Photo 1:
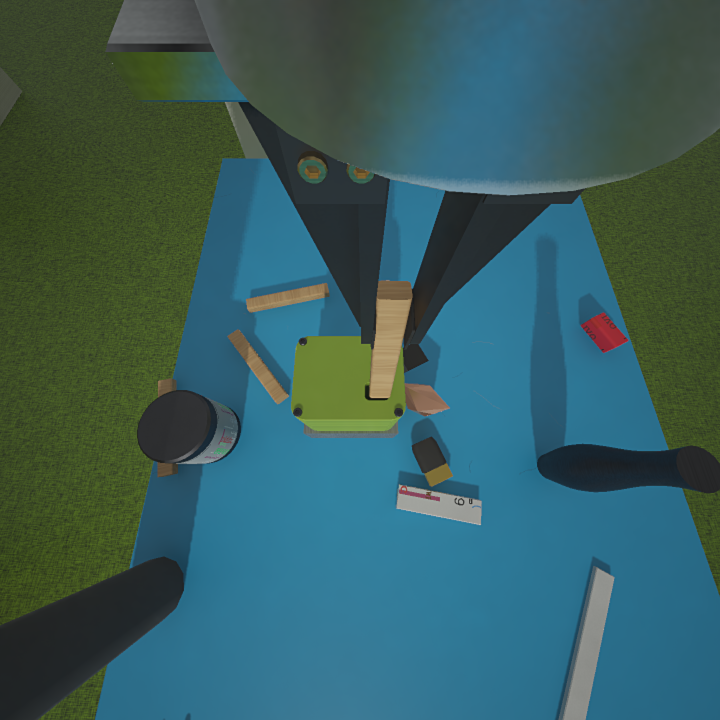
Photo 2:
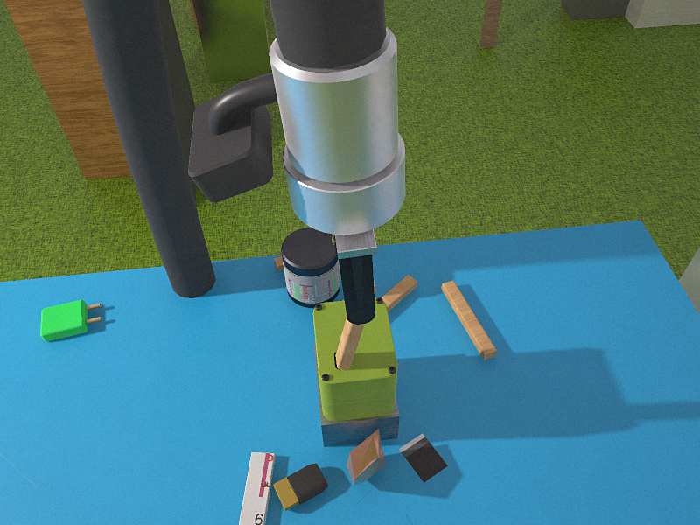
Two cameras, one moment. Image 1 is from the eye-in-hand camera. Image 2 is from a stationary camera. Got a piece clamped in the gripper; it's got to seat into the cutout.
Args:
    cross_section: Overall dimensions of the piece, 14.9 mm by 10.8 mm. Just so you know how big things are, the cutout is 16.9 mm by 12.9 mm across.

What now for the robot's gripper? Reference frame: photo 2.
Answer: Swing the piece's tail end 11° to the left, pivoting on its bottom. Move the piece 2 mm further from the camera. Then push it straight in.
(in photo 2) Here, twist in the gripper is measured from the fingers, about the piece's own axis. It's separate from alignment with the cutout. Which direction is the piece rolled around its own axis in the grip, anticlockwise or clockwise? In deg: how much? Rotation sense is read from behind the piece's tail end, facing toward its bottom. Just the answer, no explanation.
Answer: 0°
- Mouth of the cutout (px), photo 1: (376, 391)
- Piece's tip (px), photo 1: (379, 390)
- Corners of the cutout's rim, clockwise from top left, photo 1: (364, 382), (388, 382), (389, 400), (364, 400)
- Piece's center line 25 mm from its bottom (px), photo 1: (382, 374)
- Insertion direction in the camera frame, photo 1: [0.00, 0.34, 0.94]
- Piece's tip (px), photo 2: (342, 361)
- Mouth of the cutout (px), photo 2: (342, 359)
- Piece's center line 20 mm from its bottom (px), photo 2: (347, 347)
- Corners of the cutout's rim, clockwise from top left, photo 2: (333, 351), (349, 350), (351, 368), (335, 369)
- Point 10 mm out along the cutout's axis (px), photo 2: (342, 353)
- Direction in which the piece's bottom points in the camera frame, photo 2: [-0.18, 0.67, 0.72]
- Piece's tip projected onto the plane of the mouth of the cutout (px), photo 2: (342, 362)
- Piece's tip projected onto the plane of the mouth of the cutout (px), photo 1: (379, 391)
